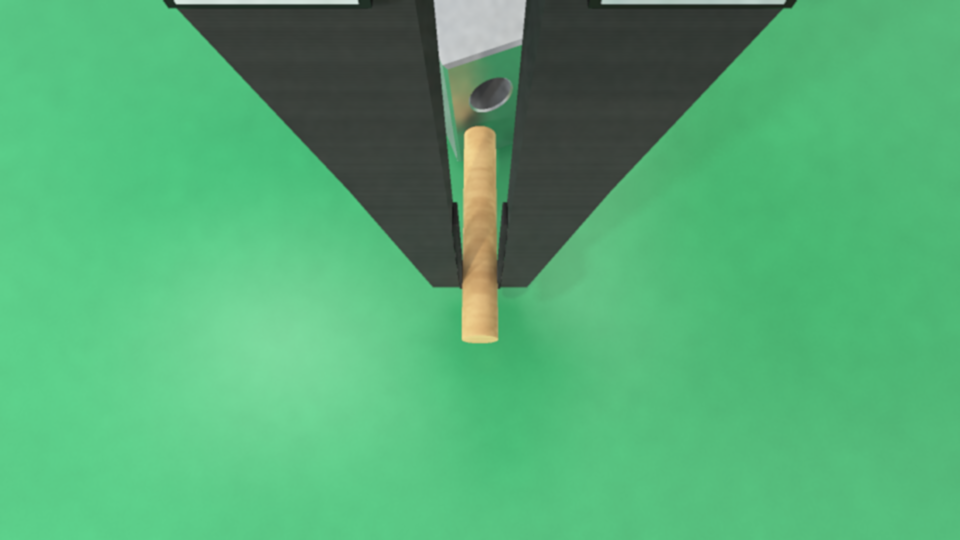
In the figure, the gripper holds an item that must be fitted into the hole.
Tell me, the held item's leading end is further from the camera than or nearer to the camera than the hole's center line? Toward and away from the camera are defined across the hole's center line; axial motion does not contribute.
further
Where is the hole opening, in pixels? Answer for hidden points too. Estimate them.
(490, 95)
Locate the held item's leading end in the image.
(480, 135)
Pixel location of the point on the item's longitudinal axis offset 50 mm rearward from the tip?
(480, 292)
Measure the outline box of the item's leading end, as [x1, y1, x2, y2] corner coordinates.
[464, 126, 495, 144]
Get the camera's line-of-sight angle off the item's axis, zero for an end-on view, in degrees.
55 degrees
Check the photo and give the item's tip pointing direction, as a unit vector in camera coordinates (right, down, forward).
[0.00, -0.94, 0.34]
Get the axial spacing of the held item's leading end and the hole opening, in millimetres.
3.4 mm
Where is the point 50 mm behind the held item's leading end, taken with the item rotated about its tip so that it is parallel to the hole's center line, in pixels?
(544, 281)
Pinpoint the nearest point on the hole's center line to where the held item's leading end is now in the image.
(495, 104)
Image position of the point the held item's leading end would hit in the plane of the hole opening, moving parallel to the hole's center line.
(476, 127)
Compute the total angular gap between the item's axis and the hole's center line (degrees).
21 degrees
